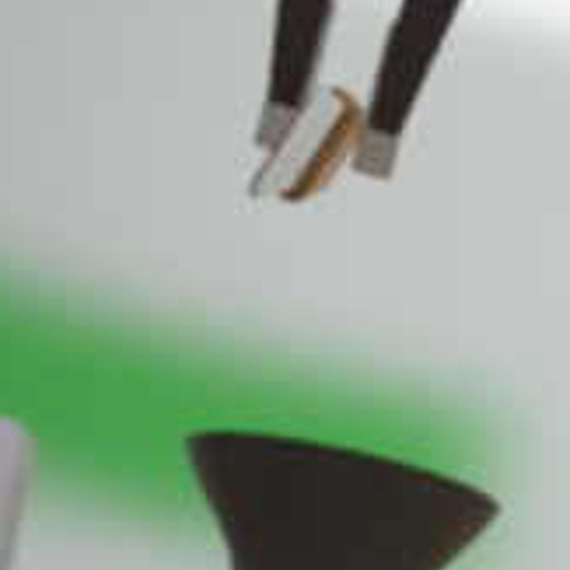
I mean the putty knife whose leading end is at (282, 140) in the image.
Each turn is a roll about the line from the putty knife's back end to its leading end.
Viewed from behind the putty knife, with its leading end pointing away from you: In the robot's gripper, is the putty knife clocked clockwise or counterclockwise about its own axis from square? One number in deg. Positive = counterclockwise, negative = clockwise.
20
